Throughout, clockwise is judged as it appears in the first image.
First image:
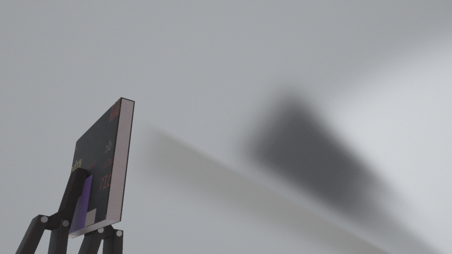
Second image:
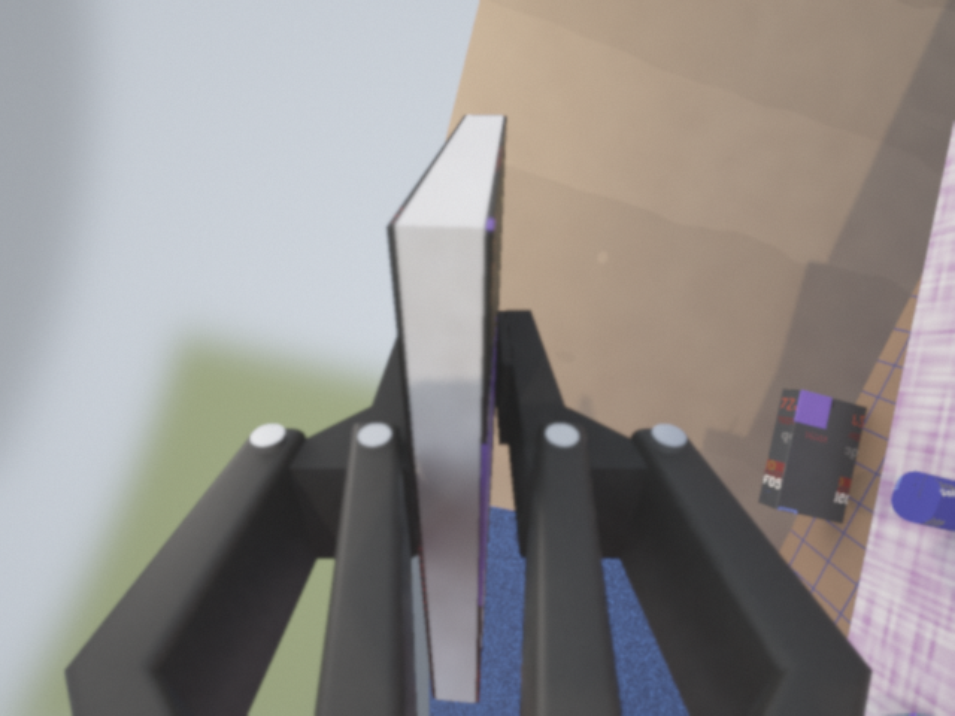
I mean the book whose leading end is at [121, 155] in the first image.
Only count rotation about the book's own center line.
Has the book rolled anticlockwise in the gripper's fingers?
yes
